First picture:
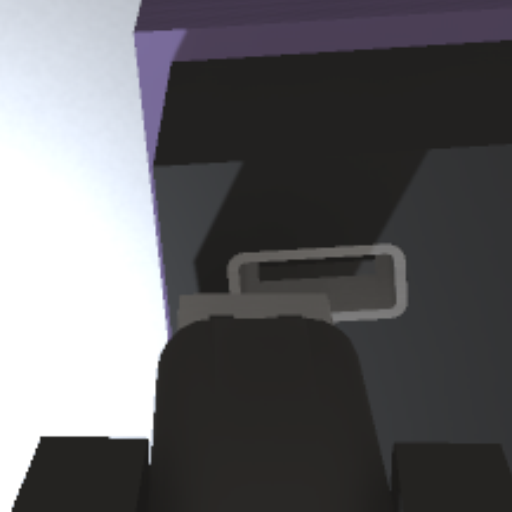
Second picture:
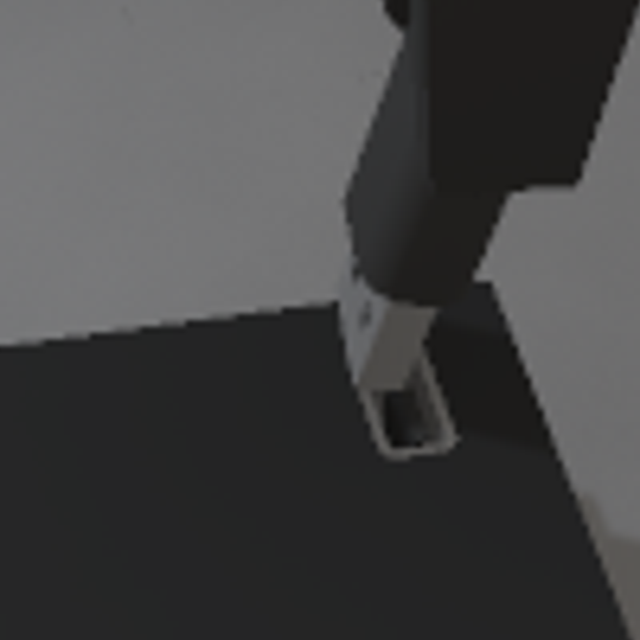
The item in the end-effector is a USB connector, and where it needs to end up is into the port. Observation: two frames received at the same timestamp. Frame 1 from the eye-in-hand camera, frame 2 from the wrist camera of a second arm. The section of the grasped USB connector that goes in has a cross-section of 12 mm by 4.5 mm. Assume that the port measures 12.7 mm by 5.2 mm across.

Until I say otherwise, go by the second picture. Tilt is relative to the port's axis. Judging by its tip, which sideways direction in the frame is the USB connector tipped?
Left
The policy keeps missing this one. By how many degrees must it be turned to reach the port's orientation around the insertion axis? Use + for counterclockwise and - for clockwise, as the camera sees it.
5°
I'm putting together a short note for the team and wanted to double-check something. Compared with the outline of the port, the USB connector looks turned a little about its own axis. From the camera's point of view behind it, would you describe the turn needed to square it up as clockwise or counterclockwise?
Counterclockwise
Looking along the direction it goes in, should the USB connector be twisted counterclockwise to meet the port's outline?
Yes.
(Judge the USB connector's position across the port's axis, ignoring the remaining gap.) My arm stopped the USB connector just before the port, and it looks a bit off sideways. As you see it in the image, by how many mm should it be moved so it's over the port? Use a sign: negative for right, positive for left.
-3.3 mm
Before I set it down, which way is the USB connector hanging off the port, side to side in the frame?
Left
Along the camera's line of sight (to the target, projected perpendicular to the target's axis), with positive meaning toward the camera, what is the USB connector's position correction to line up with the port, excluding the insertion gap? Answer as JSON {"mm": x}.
{"mm": 4.5}
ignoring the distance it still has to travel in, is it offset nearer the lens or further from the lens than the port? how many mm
further from the lens, 4.5 mm
